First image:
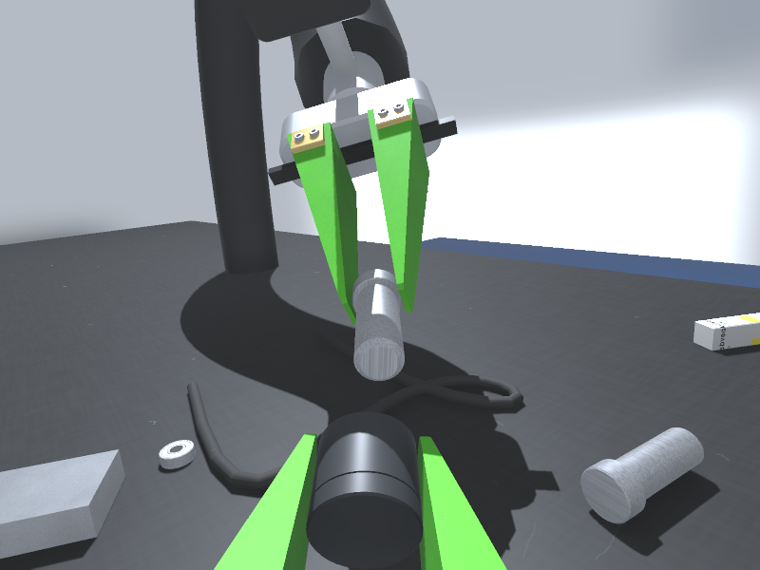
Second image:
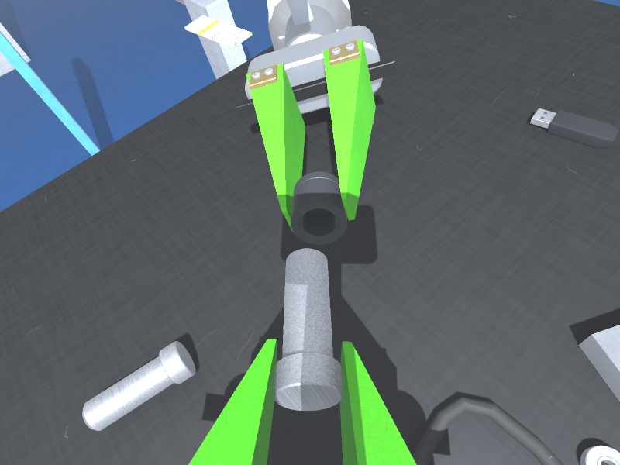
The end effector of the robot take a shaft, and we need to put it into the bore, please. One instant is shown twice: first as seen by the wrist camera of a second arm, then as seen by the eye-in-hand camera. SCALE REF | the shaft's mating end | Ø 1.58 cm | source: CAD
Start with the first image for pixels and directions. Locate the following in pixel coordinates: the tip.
(379, 363)
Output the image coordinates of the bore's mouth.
(367, 448)
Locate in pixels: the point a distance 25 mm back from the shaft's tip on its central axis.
(378, 324)
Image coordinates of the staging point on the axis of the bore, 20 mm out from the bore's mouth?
(369, 397)
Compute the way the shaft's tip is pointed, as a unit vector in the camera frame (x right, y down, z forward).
[0.02, 0.40, -0.92]
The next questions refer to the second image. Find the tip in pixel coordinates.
(306, 258)
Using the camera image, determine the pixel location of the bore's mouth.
(319, 224)
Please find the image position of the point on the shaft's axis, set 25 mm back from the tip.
(307, 314)
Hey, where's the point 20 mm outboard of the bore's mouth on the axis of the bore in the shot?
(318, 256)
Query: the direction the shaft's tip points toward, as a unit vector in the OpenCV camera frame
[-0.02, -0.71, 0.70]
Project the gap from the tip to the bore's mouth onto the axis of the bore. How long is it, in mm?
27.0 mm
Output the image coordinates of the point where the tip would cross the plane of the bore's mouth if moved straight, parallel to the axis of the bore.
(308, 213)
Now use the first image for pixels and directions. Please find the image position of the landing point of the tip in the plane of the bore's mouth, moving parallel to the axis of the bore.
(379, 427)
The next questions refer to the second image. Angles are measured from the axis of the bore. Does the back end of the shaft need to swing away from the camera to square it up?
No
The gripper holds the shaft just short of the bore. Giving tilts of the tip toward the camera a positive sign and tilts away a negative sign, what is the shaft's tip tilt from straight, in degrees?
+3°
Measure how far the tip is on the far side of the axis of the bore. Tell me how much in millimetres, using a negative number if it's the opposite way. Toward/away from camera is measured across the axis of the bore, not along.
-6.3
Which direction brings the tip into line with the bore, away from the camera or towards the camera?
Away
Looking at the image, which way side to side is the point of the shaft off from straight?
Left
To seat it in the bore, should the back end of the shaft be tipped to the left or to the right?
left
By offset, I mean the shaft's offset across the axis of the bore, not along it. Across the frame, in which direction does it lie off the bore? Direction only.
left
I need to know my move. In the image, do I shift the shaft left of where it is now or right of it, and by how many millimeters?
Right of it, 4.8 mm
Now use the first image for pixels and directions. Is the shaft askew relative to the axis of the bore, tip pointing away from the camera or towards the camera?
Towards
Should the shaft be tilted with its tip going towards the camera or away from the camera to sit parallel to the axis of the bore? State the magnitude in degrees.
3° away
